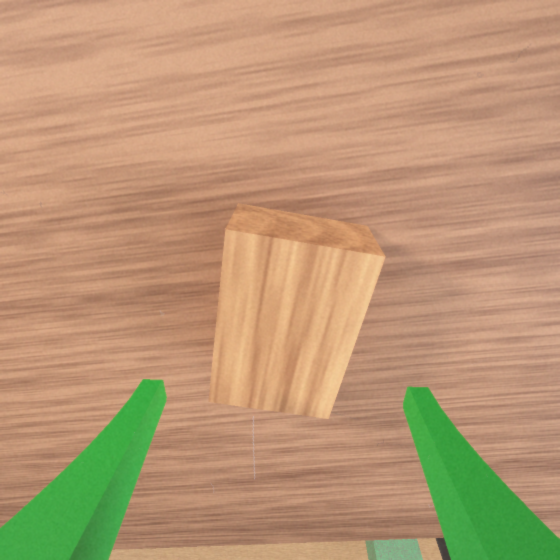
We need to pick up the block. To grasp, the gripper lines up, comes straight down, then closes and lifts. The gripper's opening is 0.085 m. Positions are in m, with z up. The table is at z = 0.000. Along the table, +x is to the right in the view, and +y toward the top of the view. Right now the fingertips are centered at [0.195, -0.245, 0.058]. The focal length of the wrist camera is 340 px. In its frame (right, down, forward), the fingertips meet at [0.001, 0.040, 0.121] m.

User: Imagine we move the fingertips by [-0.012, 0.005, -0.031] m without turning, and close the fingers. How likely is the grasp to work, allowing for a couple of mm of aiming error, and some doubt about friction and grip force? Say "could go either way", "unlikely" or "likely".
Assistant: could go either way
